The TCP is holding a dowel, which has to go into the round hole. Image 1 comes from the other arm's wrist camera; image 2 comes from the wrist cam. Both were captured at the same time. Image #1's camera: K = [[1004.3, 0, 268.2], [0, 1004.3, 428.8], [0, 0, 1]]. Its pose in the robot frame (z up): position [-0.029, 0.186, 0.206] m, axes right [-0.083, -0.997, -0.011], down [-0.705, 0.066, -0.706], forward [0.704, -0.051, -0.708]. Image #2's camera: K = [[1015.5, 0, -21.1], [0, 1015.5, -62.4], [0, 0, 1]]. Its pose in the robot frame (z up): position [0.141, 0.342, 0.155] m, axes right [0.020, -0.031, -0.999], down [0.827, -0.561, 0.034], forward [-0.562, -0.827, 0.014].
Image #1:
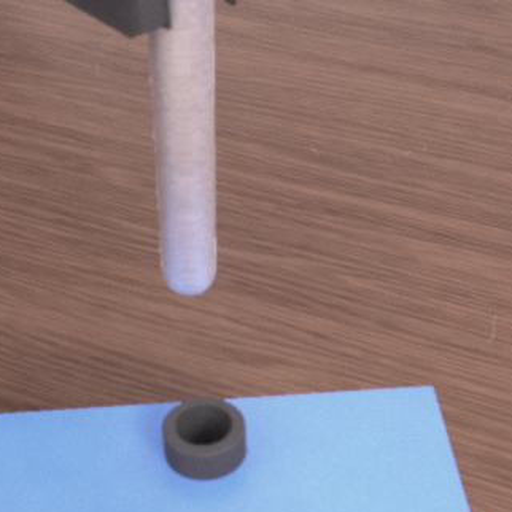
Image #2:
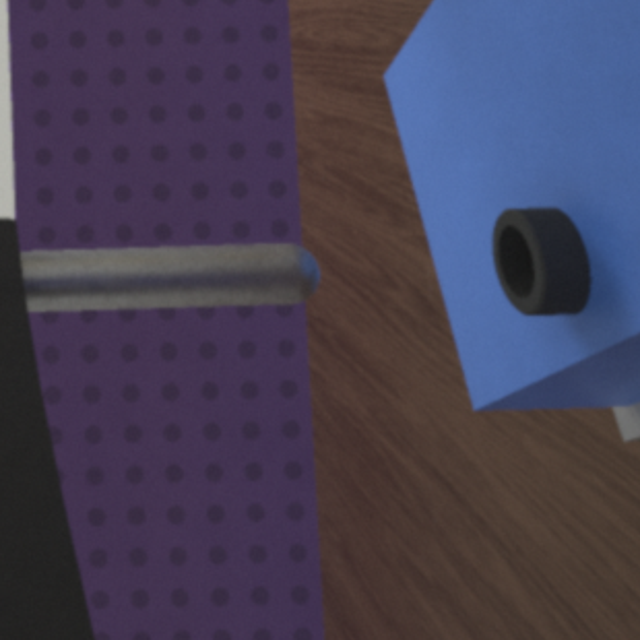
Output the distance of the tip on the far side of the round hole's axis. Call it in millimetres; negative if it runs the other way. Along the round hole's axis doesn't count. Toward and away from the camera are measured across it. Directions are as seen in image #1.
0.9

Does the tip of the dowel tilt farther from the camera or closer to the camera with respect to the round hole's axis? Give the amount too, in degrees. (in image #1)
0.6° farther
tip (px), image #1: (189, 289)
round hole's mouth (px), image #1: (203, 424)
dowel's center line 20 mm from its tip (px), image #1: (185, 178)
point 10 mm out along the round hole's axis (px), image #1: (200, 383)
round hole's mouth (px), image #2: (515, 261)
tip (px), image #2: (318, 272)
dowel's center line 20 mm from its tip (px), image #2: (180, 276)
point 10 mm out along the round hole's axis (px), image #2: (447, 263)
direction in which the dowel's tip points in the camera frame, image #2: [1.00, -0.05, -0.05]
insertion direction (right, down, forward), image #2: [1.00, -0.03, -0.01]
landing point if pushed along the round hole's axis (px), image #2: (519, 266)
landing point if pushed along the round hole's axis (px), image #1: (200, 421)

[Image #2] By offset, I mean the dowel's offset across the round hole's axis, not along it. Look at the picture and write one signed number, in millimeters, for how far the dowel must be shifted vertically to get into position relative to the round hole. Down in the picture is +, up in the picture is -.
-0.7 mm

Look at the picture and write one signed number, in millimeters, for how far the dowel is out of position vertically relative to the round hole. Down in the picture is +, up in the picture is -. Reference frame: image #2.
+0.7 mm
